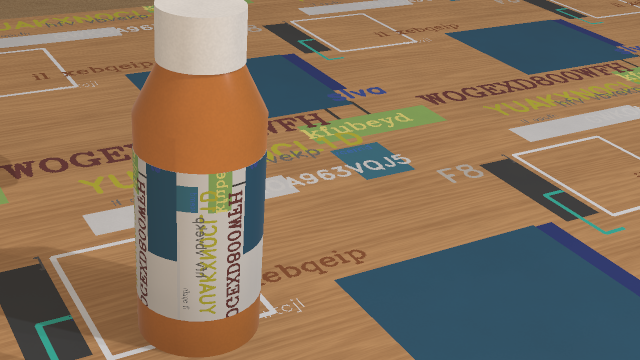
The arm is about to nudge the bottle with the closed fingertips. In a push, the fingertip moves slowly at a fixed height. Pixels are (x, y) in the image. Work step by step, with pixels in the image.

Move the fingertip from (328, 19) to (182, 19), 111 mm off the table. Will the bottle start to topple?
Center of mass: (200, 194)
The push is 111 mm up, and the edge of the base is 21 mm past the center of mass.
Tipping takes table friction over about 0.2, and most tables have more.
Answer: Yes
